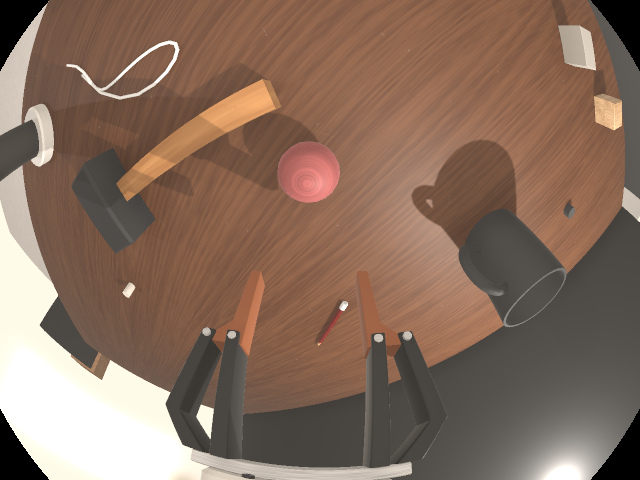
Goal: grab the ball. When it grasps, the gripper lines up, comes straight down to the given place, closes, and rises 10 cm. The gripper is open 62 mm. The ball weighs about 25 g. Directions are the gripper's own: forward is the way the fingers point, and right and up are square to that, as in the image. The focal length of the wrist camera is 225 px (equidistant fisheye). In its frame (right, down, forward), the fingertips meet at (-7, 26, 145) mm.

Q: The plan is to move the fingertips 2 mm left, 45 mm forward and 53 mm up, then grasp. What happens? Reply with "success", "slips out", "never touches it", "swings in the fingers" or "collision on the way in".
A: success
